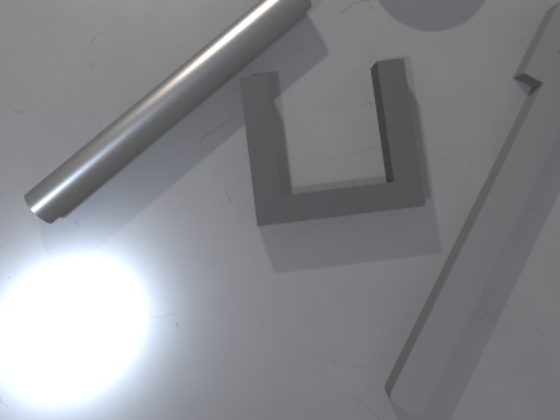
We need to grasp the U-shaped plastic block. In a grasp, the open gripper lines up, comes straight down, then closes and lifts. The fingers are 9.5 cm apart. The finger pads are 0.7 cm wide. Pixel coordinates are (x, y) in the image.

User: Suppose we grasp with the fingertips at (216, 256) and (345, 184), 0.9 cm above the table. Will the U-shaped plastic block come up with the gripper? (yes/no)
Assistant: no
